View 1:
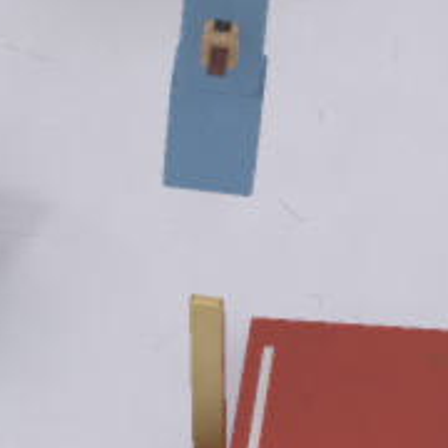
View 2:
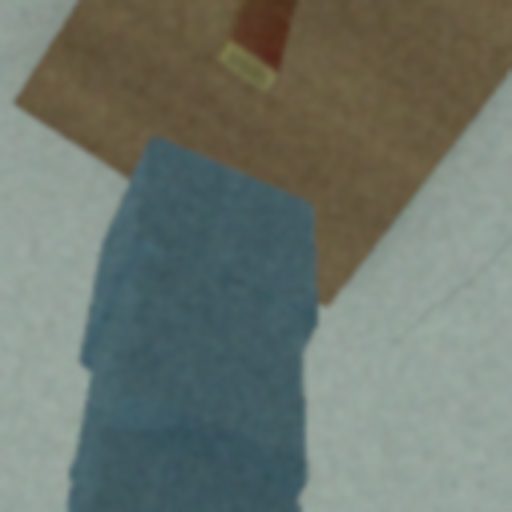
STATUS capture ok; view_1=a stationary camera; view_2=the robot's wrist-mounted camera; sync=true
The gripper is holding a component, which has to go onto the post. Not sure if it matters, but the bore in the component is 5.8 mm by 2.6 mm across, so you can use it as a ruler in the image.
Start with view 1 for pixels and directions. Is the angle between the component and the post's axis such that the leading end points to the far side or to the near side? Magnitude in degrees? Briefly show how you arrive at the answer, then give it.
If it were straight, the component would be seen about 52° from end-on
It's seen about 51° from end-on
Its tail end leans 52 - 51 = 1° to the near side, so its leading end points to the far side
Answer: far side, 1°
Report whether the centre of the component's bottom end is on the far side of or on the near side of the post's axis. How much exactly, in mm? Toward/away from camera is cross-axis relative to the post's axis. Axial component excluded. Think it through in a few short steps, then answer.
View 1: leading end at [209, 171], post at [206, 298]
View 2: leading end at [207, 226], post at [247, 68]
Let g be the gap along the axis, d the offset away from view 1's camera, and s the offset to the right in view 1
s ≈ 0.9 mm
In view 1 it looks 19.8 mm out along the axis: 0.77 g + 0.64 d = 19.8
In view 2 it looks 12.8 mm out along the axis: 0.3 g - 0.95 d + 0.03 s = 12.8
Solving: g = 29.2 mm, d = -4.2 mm
Answer: near side, 4.2 mm
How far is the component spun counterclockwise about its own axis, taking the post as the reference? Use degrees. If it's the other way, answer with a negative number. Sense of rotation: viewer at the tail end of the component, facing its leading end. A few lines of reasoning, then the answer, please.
Across its leading end, its midline runs from [165, 165] to [254, 176]
Matched to the post, that would run from [166, 161] to [253, 180]
So it's rolled about 9° counterclockwise
Answer: +9
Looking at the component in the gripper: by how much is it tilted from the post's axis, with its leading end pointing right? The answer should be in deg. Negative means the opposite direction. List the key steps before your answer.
Leading end at [209, 171]
30 mm back along its center line: [225, 15]
If it were straight, that would be at [207, 12]
The difference has a component of 17.8 px right
At about 6.65 px/mm, that's 17.8 / 6.65 = 2.7 mm
Its tail end leans asin(2.7 / 30) = 5° that way, so its leading end points left
Answer: -5
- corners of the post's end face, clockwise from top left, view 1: [194, 294], [220, 298], [218, 302], [193, 298]
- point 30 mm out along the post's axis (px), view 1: [203, 151]
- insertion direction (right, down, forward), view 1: [0.00, 0.73, 0.69]
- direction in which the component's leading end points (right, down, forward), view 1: [-0.09, 0.71, 0.70]
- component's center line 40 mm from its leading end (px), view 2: [186, 499]
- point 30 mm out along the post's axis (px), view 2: [212, 178]
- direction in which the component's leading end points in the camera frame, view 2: [-0.03, -0.52, 0.86]
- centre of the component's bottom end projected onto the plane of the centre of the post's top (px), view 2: [241, 112]
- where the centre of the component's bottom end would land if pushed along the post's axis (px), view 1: [212, 315]
